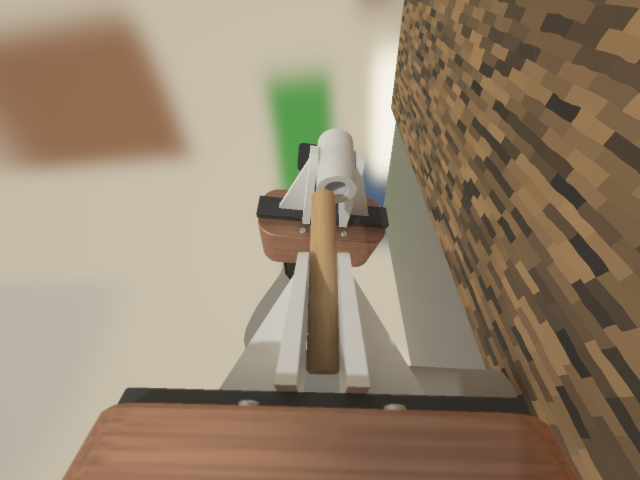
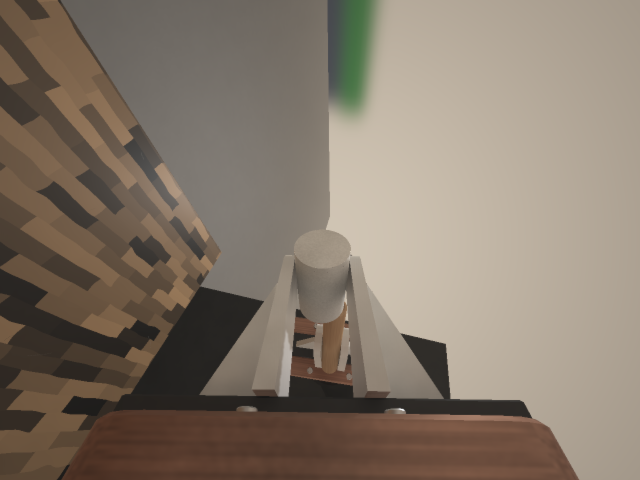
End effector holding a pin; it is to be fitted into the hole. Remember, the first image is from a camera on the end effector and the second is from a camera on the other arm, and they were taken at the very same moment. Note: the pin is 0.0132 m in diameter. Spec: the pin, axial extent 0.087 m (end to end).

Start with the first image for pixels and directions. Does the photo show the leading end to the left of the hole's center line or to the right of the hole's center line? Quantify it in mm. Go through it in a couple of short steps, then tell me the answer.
Leading end at (323, 195), hole at (336, 190)
Gap along the axis ≈ 6.6 mm
Pushed straight in, it lands at (323, 186)
Its miss has a component of 12.9 px to the left
Scale that way ≈ 1.71 px/mm
Offset = 12.9 / 1.71 = 7.5 mm
Answer: left, 7.5 mm
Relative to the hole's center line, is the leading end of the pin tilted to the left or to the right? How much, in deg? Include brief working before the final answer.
Leading end at (323, 195)
50 mm back along its center line: (323, 280)
If it were straight, that would be at (322, 280)
The difference has a component of 1.2 px to the right
At about 2.18 px/mm, that's 1.2 / 2.18 = 0.6 mm
Its rear end leans asin(0.6 / 50) = 1° that way, so its leading end points to the left
Answer: left, 1°
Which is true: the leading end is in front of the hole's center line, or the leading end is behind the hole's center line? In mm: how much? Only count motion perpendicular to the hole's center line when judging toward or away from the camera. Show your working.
The first image: leading end at (323, 195), hole at (336, 190)
The second image: leading end at (335, 305), hole at (321, 302)
Let g be the gap along the axis, d the offset away from the first image's camera, and s the offset to the right in the first image
s ≈ -7.5 mm
In the first image it looks 2.2 mm out along the axis: 0.76 g + 0.65 d + 0.02 s = 2.2
In the second image it looks 1.4 mm out along the axis: 0.55 g + 0.82 d - 0.13 s = 1.4
Solving: g = 6.2 mm, d = -3.6 mm
Answer: in front, 3.6 mm
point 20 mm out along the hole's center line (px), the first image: (336, 218)
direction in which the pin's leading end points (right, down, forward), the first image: [0.01, -0.88, 0.48]
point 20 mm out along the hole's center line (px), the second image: (321, 321)
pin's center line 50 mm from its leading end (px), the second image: (331, 345)
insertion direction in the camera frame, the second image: [0.00, -0.76, -0.66]
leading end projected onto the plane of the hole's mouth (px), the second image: (336, 298)
